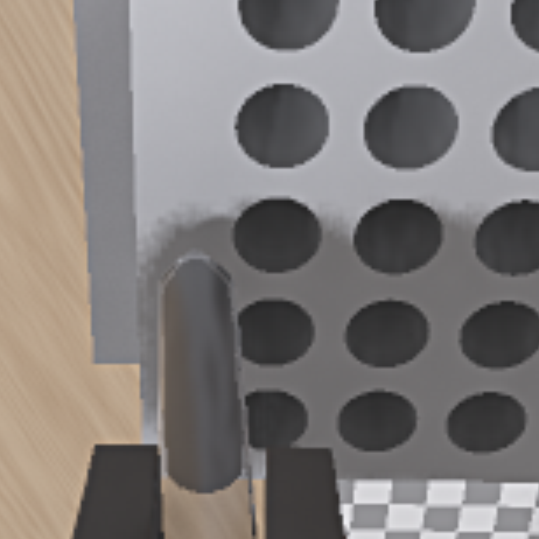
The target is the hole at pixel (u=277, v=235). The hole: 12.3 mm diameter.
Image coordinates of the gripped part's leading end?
(194, 257)
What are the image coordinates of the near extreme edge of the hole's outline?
(277, 197)
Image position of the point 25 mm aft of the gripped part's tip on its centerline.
(199, 361)
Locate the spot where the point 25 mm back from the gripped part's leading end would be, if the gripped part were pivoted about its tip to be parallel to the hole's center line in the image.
(191, 372)
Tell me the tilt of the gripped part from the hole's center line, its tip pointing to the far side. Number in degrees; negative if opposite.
4
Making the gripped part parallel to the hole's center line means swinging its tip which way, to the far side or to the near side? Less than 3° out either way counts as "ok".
near side
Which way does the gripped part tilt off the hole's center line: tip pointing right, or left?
left
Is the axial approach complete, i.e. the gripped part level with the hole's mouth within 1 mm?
no
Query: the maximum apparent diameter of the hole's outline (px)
89 px
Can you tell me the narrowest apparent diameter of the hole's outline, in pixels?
75 px
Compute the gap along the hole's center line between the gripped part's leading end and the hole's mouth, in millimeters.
4.1 mm
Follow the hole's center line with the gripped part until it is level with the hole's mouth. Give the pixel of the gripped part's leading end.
(195, 240)
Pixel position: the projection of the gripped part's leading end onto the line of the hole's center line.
(277, 252)
